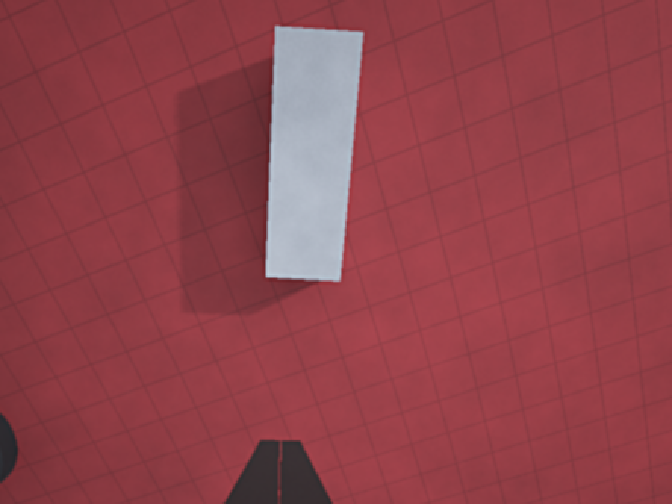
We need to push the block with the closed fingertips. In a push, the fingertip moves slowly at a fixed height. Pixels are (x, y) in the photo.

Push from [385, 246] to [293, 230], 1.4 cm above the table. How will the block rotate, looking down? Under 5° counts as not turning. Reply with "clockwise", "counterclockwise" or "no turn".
clockwise
